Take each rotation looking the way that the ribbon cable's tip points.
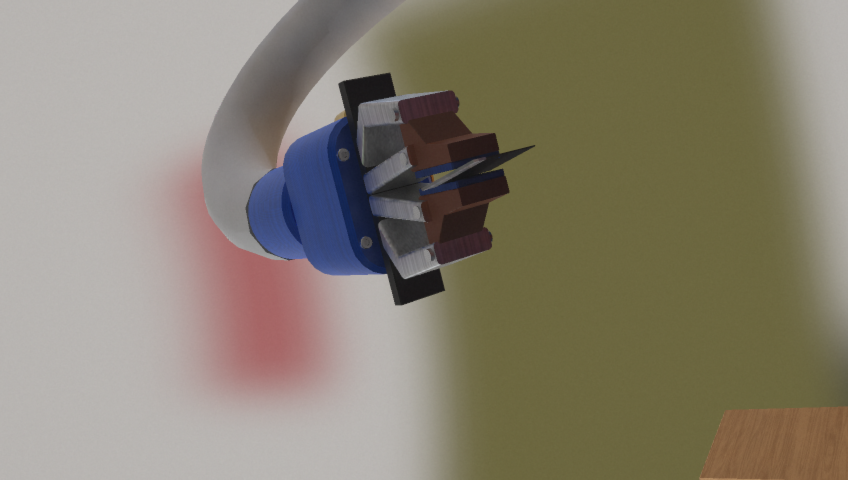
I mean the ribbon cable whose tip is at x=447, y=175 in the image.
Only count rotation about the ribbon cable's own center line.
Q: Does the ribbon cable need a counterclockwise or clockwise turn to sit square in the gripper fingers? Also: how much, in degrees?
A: counterclockwise, 13.7°
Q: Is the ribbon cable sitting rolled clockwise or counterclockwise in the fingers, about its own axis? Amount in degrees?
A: clockwise, 13.7°
